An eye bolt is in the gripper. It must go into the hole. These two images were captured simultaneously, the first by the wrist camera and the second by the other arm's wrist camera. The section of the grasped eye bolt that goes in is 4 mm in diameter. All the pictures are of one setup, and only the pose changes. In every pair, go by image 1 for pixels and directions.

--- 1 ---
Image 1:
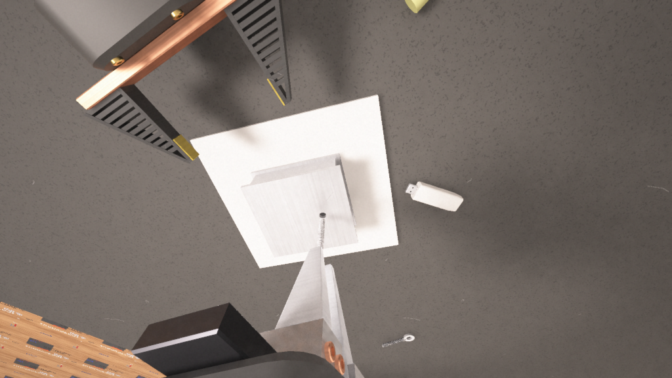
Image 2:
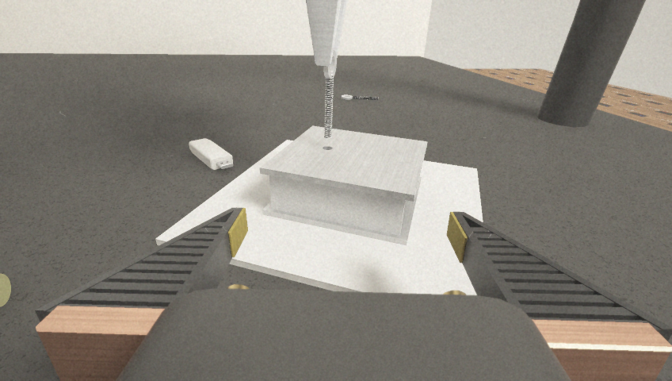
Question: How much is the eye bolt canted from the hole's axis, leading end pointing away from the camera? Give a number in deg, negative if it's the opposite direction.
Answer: 0
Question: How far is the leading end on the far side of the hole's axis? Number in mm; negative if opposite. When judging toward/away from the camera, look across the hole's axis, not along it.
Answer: 0
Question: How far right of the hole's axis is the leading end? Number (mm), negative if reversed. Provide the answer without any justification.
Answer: 0
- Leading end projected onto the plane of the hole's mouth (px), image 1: (322, 215)

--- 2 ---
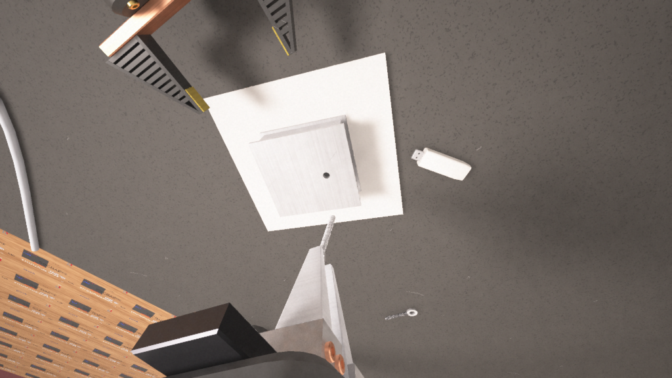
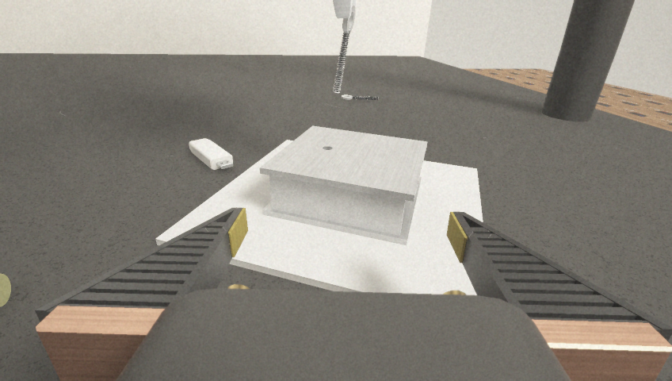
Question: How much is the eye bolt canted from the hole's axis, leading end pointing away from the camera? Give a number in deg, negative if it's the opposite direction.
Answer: -4
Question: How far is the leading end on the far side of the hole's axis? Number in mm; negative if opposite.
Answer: 17
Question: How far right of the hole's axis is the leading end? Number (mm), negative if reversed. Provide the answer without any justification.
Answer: 10
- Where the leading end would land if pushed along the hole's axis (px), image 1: (335, 197)
